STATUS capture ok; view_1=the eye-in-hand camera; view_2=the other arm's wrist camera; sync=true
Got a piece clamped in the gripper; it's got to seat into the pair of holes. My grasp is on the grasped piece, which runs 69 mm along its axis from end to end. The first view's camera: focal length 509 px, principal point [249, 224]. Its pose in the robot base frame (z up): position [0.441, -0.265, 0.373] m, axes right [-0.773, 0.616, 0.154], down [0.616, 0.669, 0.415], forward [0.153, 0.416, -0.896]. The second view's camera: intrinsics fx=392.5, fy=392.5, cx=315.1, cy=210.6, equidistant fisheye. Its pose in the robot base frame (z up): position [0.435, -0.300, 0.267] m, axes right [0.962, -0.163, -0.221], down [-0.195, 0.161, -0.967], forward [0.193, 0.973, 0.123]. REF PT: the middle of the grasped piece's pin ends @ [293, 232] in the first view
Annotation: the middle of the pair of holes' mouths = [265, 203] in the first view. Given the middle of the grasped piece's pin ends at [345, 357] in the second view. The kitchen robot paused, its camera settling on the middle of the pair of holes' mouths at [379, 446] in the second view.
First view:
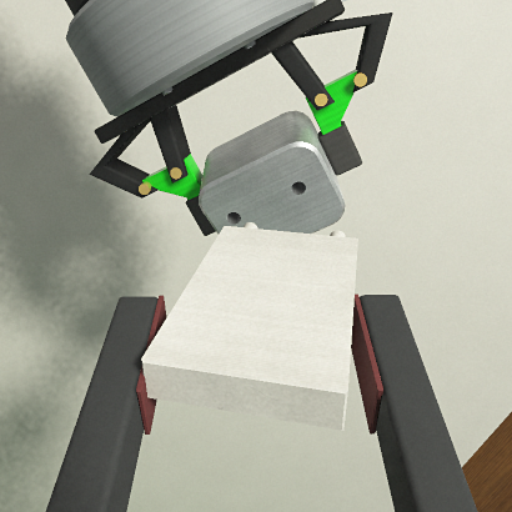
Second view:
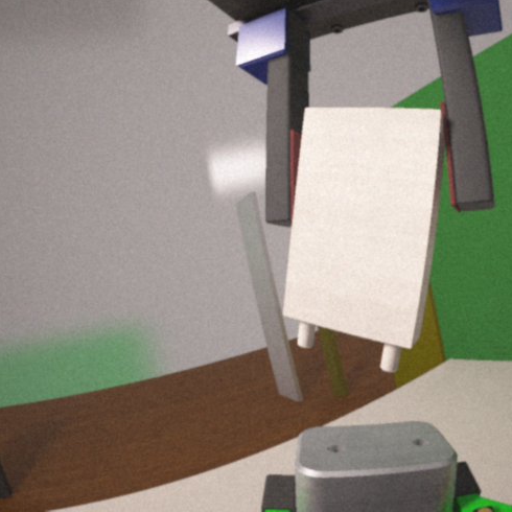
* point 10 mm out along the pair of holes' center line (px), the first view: [266, 218]
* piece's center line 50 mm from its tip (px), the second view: [367, 180]
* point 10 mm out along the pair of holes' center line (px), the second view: [379, 417]
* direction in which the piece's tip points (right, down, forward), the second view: [-0.11, 0.99, 0.04]
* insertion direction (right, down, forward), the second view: [0.02, 0.99, -0.16]
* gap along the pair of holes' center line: 3.00 cm
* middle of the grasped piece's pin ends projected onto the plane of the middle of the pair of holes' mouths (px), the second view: [345, 452]
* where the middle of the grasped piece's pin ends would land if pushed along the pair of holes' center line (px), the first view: [288, 185]
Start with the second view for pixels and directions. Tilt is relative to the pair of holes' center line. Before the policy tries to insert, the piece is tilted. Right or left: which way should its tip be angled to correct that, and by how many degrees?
Right, 9 degrees
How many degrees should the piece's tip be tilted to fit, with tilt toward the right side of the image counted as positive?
9°
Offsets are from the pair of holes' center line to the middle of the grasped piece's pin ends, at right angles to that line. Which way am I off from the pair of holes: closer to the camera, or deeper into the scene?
Closer to the camera.
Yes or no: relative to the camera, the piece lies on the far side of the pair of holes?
No
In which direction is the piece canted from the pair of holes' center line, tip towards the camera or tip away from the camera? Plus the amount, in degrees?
away, 11 degrees
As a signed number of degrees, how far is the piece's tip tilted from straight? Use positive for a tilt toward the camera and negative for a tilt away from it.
-11°
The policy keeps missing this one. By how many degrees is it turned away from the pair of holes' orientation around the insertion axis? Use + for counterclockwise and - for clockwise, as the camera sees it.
-28°
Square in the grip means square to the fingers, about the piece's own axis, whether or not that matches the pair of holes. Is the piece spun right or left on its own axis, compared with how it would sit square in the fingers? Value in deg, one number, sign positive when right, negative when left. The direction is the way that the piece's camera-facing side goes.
-1
